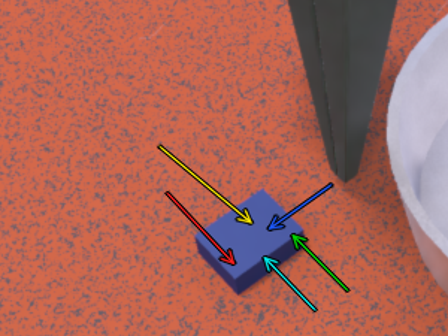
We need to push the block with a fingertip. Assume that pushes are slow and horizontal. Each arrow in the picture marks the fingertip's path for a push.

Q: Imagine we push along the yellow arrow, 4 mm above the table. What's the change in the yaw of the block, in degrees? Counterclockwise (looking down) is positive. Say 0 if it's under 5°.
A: -12
